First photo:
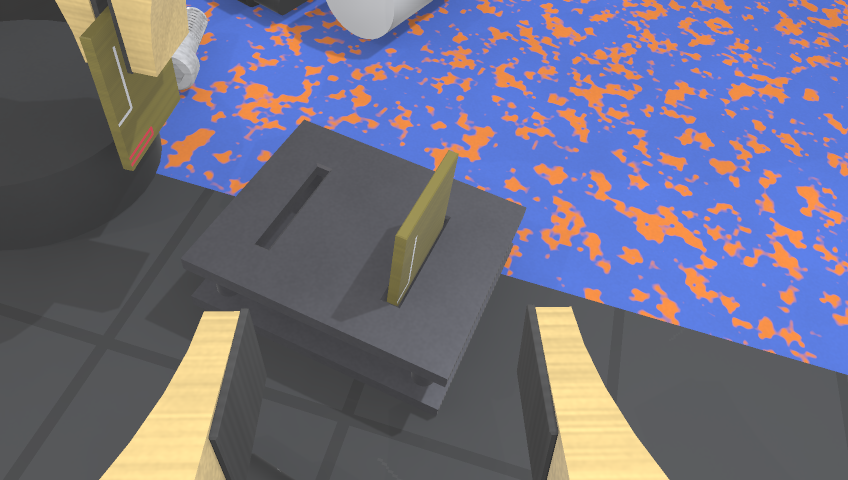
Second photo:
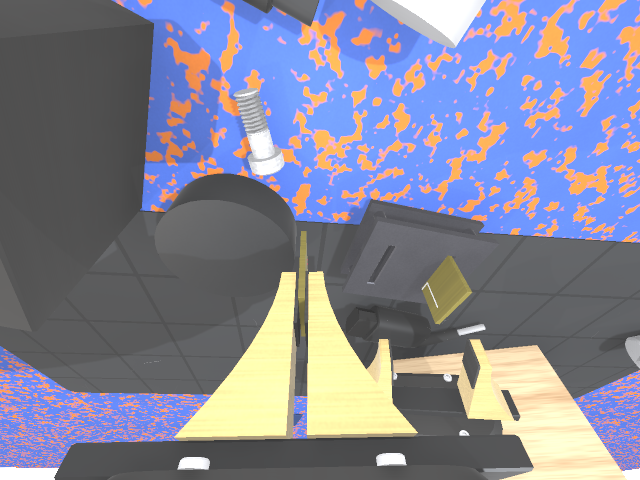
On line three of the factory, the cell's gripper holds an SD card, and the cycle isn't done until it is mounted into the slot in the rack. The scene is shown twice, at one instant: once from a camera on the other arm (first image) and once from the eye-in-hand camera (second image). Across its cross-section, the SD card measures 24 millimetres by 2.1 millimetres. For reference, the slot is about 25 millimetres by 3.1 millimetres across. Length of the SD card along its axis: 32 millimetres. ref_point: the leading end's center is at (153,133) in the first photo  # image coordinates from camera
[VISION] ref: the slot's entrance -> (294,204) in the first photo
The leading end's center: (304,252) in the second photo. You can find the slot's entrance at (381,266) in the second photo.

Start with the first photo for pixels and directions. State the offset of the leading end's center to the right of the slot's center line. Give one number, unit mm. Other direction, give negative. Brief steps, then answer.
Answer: Leading end at (153,133), slot at (294,204)
Gap along the axis ≈ 1.3 mm
Pushed straight in, it lands at (154,137)
Its miss has a component of 125.8 px left
Scale that way ≈ 4.84 px/mm
Offset = 125.8 / 4.84 = 26.0 mm
Final answer: -26.0
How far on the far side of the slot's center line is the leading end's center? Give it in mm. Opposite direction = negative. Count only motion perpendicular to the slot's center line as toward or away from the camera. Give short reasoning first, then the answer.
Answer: The first photo: leading end at (153,133), slot at (294,204)
The second photo: leading end at (304,252), slot at (381,266)
Let g be the gap along the axis, d the offset away from the first photo's camera, and s the offset to the right in the first photo
s ≈ -26.0 mm
In the first photo it looks 16.8 mm out along the axis: 0.66 g + 0.74 d + 0.1 s = 16.8
In the second photo it looks -13.1 mm out along the axis: 0.75 g - 0.65 d - 0.09 s = -13.1
Solving: g = 1.2 mm, d = 25.1 mm
Final answer: 25.1
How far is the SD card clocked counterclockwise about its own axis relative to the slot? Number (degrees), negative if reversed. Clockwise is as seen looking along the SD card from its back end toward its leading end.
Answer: 14
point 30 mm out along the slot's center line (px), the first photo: (287,89)
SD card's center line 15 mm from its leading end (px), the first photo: (138,77)
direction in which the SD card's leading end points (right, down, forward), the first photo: [-0.12, 0.62, 0.77]
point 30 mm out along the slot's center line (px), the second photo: (397,325)
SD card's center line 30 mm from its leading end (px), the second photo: (303,313)
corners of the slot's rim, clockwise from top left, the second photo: (389,246), (395,247), (373,283), (368,282)
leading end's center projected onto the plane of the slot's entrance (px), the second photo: (304,250)
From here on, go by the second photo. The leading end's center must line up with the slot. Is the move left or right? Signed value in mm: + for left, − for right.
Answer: -32.6
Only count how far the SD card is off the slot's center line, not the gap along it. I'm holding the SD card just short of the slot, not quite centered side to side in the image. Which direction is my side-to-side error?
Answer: Leftward.
